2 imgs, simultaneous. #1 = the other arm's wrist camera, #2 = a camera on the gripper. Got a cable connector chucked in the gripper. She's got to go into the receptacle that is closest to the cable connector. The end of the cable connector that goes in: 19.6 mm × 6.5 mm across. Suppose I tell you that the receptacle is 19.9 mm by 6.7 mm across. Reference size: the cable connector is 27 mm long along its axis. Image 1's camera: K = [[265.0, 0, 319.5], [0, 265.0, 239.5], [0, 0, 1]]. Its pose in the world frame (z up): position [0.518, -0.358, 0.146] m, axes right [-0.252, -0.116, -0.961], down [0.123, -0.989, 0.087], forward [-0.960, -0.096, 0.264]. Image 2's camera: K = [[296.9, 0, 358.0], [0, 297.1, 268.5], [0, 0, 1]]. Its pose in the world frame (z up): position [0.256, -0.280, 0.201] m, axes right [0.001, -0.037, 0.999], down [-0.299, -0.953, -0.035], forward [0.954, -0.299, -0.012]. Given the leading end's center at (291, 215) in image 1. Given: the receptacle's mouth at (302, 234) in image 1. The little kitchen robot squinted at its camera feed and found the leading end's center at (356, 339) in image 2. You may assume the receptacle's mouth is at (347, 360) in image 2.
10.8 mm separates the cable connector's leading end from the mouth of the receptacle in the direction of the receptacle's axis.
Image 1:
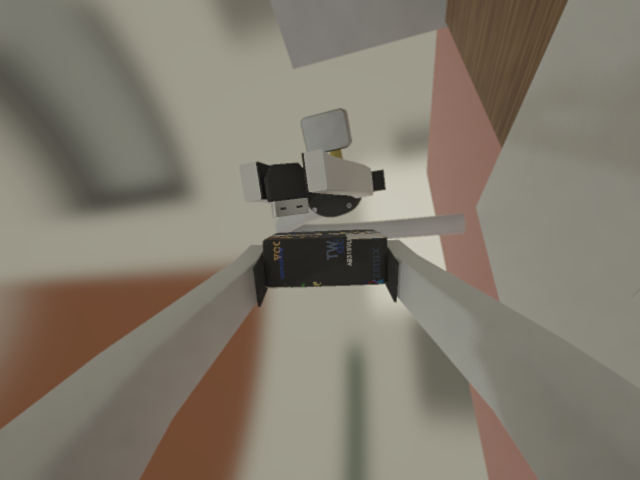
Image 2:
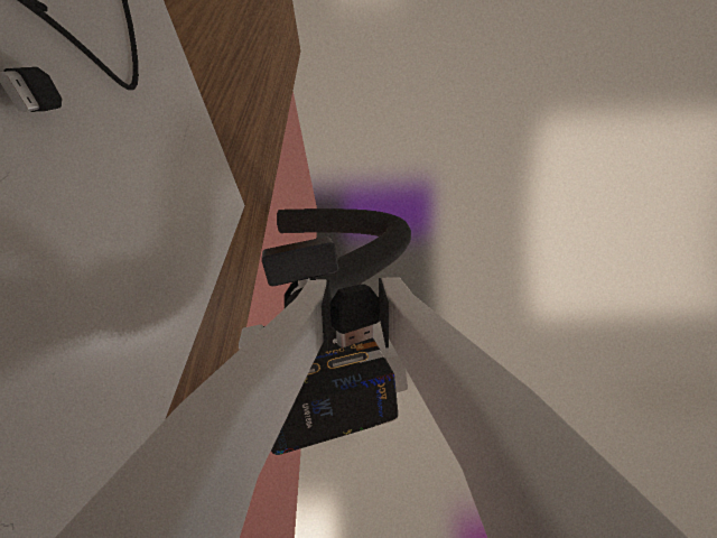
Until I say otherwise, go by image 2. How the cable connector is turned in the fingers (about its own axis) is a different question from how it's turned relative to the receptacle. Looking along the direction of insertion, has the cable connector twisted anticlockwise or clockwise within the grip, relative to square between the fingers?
anticlockwise
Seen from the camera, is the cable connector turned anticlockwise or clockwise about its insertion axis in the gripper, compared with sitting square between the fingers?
Anticlockwise
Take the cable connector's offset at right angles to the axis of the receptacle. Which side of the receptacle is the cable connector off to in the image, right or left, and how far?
Right, 5.4 mm
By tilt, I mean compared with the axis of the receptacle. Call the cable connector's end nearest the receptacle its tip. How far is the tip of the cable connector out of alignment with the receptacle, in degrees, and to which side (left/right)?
5 degrees, left
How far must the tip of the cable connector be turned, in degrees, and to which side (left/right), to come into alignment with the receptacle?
5 degrees, right
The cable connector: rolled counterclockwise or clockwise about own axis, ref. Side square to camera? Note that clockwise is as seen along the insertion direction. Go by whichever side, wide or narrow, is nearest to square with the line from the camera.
Counterclockwise
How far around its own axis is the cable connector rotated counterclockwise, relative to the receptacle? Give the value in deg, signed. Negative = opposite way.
18
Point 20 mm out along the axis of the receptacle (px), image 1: (300, 197)
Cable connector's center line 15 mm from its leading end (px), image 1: (287, 186)
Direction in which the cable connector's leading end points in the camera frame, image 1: [0.13, 0.98, 0.11]
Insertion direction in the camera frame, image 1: [0.04, 0.99, 0.12]
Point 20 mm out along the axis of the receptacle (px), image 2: (342, 324)
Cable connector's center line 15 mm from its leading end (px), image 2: (355, 311)
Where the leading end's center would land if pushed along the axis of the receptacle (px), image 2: (358, 358)
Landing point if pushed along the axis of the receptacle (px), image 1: (292, 235)
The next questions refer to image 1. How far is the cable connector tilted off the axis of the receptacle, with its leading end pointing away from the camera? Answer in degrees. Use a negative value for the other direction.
-1
